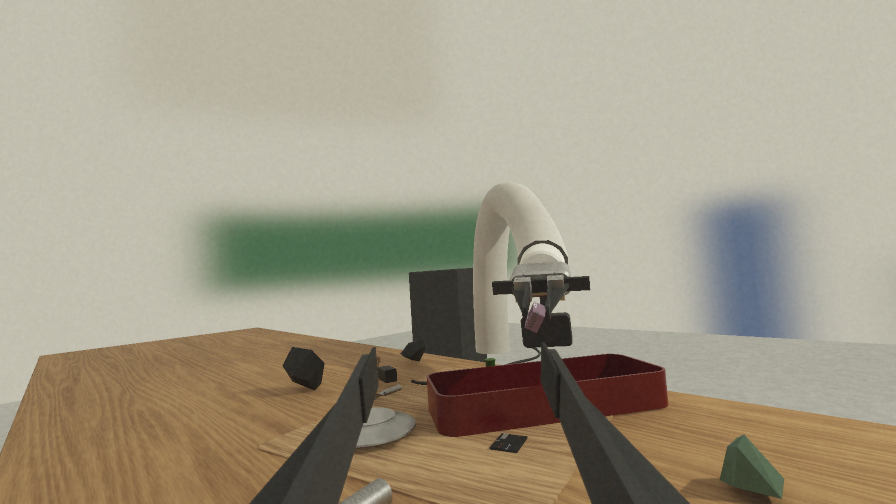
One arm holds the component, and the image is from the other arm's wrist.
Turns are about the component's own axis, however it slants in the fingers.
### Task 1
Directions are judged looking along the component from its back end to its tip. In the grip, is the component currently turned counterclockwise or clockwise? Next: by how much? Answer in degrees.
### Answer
Counterclockwise, 29°
